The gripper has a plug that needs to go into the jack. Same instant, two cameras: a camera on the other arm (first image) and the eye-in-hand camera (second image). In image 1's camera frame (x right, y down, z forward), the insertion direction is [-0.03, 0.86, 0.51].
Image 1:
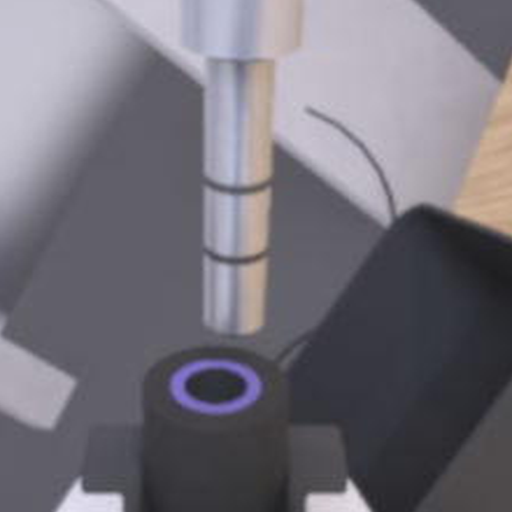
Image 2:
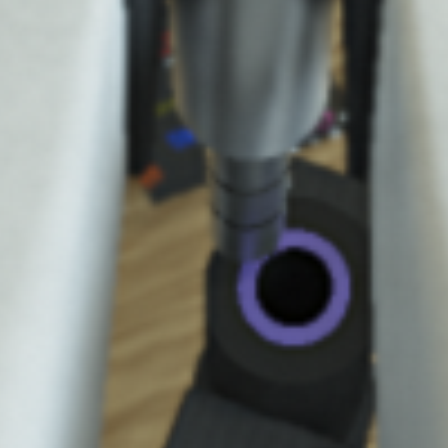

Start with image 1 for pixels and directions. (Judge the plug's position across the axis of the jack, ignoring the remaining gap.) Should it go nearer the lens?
Yes

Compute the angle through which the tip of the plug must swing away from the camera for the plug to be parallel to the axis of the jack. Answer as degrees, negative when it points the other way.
0
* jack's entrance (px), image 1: (215, 385)
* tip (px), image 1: (234, 326)
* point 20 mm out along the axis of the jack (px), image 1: (217, 209)
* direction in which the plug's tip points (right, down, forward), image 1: [-0.03, 0.86, 0.52]
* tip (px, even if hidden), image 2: (246, 227)
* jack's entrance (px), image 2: (294, 286)
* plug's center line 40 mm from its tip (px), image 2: (252, 23)
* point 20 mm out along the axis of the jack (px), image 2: (301, 204)
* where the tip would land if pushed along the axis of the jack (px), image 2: (245, 244)
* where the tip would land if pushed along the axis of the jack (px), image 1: (233, 358)

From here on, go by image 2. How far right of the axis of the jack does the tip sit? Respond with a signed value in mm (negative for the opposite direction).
-4

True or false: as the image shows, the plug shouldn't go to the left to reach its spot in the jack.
True
